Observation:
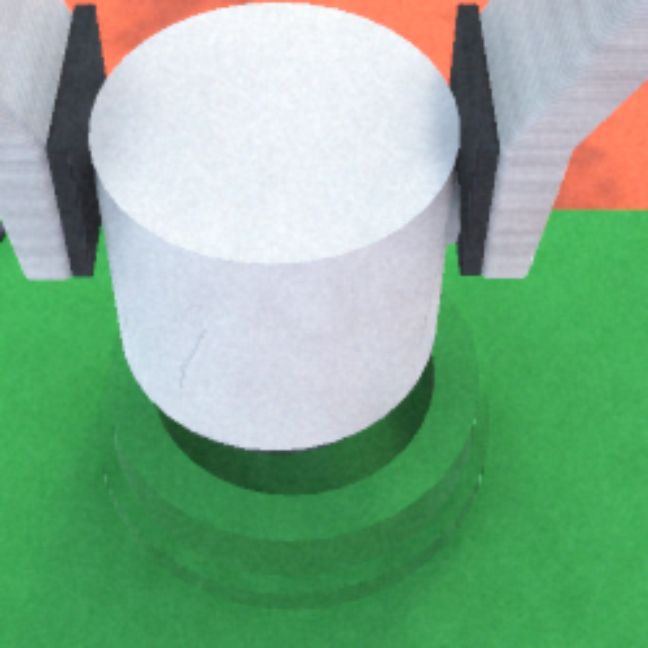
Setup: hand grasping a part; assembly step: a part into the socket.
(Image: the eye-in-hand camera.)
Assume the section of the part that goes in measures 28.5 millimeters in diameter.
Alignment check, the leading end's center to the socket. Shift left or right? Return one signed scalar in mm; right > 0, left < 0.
2
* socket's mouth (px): (293, 367)
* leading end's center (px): (279, 349)
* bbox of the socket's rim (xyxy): [151, 258, 434, 494]
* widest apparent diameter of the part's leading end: 240 px
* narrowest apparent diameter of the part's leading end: 198 px
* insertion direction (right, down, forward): [-0.01, 0.71, 0.71]
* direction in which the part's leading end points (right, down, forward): [-0.01, 0.71, 0.71]
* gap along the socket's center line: 4 mm
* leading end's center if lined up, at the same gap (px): (293, 347)
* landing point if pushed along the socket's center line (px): (280, 368)
